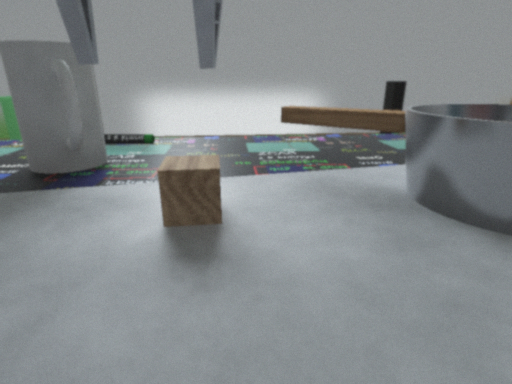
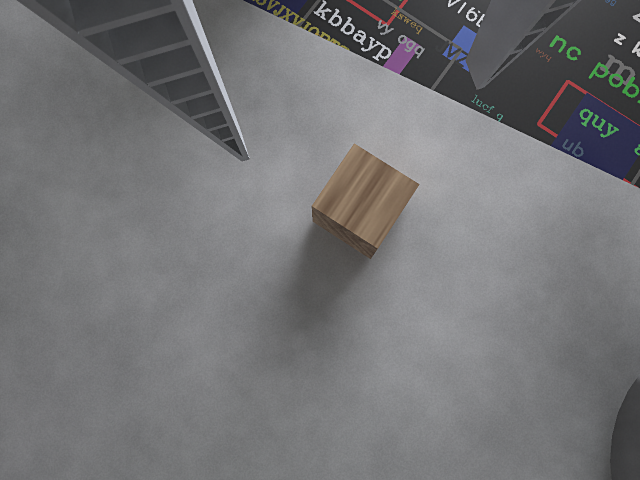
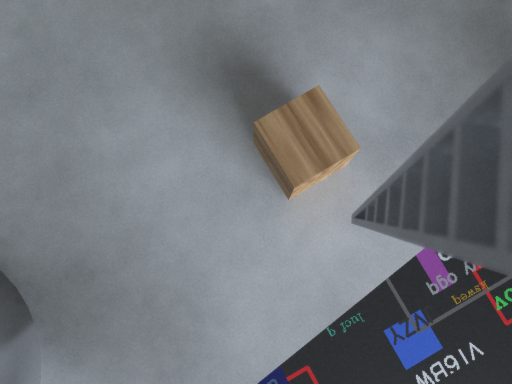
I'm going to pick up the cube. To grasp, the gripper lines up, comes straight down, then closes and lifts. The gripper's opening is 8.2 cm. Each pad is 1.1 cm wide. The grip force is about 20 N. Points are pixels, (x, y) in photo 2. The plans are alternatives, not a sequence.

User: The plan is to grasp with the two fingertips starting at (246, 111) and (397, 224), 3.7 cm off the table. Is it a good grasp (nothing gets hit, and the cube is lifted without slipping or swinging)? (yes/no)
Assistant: no

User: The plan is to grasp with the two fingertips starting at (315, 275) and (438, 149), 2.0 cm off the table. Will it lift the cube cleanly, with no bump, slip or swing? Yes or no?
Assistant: Yes

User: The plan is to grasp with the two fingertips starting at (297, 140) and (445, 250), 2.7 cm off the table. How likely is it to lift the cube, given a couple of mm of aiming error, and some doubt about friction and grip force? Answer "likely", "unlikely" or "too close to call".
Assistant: likely

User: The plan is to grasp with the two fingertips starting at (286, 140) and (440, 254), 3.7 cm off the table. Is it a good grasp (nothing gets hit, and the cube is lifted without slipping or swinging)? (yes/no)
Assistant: no

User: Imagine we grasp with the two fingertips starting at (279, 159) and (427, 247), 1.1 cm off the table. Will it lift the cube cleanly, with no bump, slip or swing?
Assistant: Yes

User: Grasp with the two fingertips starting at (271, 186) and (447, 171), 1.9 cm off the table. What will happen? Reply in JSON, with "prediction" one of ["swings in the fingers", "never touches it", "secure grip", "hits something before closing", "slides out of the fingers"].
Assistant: {"prediction": "slides out of the fingers"}

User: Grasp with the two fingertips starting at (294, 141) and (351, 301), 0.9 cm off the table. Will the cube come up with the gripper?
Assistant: No.

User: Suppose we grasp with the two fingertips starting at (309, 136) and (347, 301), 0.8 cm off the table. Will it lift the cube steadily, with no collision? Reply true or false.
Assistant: false

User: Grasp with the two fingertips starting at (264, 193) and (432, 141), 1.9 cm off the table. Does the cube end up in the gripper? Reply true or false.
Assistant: false
